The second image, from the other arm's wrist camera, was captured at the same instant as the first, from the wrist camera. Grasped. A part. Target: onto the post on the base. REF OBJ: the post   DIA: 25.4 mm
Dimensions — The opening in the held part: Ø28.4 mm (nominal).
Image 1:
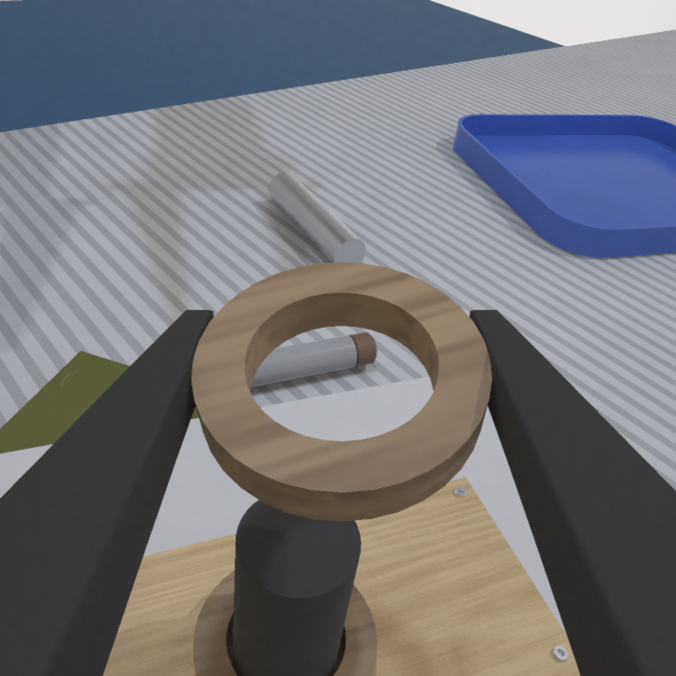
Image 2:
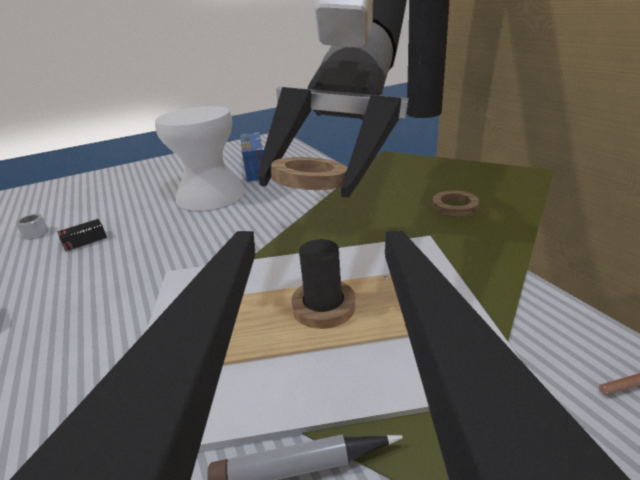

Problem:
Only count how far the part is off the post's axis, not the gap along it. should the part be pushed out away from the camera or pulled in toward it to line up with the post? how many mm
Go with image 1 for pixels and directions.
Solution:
pushed out away from the camera, 4.3 mm

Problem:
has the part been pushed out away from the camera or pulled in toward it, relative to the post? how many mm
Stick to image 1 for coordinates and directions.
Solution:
pulled in toward the camera, 4.3 mm

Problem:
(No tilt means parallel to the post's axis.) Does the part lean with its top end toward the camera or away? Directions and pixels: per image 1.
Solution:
toward

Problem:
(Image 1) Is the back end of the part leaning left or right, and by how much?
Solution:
Left, 6°

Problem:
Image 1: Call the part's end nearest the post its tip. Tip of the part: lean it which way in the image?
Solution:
Left

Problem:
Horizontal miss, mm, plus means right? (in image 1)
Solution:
3.8 mm
